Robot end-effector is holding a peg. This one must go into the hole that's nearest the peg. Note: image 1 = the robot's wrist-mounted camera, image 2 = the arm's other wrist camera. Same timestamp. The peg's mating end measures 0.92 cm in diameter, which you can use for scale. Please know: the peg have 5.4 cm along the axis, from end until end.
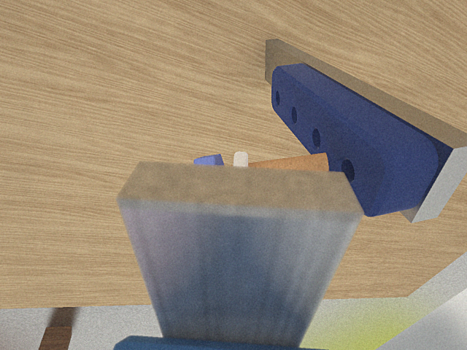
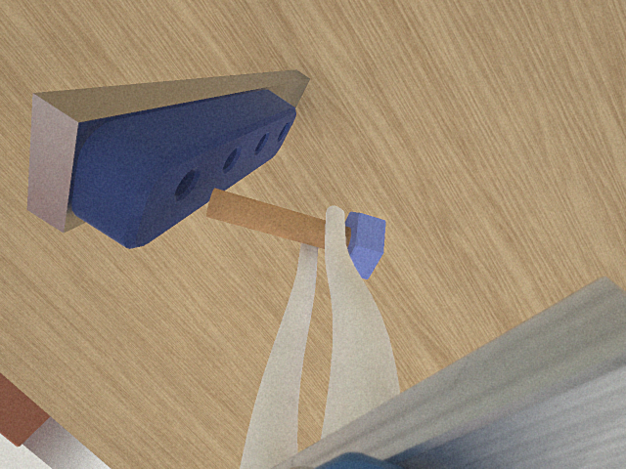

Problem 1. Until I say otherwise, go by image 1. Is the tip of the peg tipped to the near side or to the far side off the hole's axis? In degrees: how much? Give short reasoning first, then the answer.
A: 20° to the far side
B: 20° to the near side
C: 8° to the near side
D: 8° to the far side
If it were straight, the peg would be seen about 62° from end-on
It's seen about 82° from end-on
Its rear end leans 82 - 62 = 20° to the far side, so its tip points to the near side
=> B
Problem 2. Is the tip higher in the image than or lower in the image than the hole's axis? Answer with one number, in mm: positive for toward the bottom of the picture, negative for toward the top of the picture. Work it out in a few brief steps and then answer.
Tip at (326, 163), hole at (345, 170)
Gap along the axis ≈ 7.4 mm
Pushed straight in, it lands at (343, 160)
Its miss has a component of 10.3 px toward the top of the picture
Scale that way ≈ 2.44 px/mm
Offset = 10.3 / 2.44 = 4.2 mm
=> -4.2
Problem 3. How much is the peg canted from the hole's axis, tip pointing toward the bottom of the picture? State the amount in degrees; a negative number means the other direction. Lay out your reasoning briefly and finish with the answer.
Tip at (326, 163)
10 mm back along its center line: (301, 167)
If it were straight, that would be at (303, 168)
The difference has a component of 1.6 px toward the top of the picture
At about 2.45 px/mm, that's 1.6 / 2.45 = 0.7 mm
Its rear end leans asin(0.7 / 10) = 4° that way, so its tip points toward the bottom of the picture
=> 4
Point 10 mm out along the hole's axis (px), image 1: (322, 175)
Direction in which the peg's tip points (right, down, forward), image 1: [0.97, -0.12, -0.21]
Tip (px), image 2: (210, 202)
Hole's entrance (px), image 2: (187, 184)
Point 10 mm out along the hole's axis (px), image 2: (216, 203)
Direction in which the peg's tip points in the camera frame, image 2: [-0.95, -0.27, -0.19]
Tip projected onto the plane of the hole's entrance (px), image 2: (190, 189)
